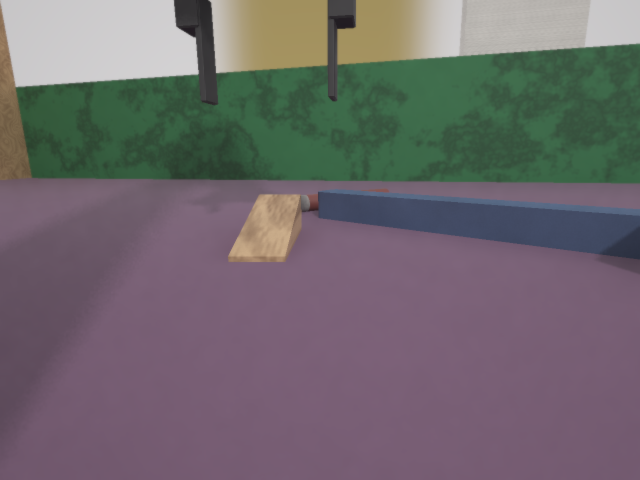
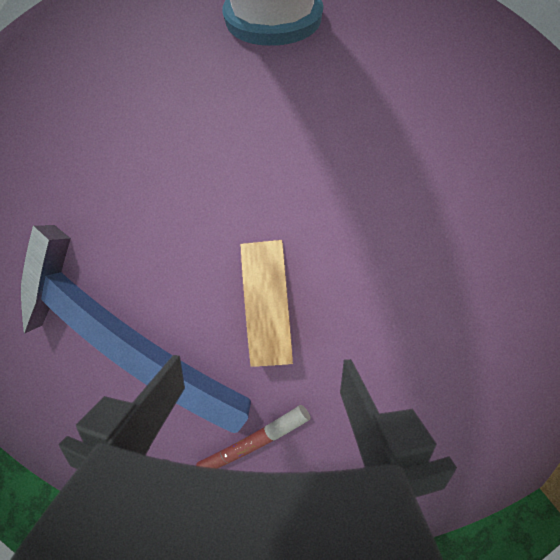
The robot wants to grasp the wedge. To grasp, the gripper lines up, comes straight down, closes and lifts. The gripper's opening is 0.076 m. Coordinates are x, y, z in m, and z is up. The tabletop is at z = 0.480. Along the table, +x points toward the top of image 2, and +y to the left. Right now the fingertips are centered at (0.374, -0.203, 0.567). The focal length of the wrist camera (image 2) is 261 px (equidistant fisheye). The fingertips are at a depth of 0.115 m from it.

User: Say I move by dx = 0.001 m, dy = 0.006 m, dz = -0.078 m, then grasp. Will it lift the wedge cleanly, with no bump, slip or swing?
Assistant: Yes

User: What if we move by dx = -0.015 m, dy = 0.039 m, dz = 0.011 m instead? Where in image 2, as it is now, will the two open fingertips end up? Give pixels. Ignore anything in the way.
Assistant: (114, 397) and (256, 416)

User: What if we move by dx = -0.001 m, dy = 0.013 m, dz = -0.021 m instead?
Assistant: (175, 353) and (310, 358)

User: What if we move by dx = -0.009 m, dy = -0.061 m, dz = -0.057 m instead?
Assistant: (301, 344) and (404, 340)

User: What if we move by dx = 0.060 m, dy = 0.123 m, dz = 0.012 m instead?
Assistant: (3, 258) and (75, 253)
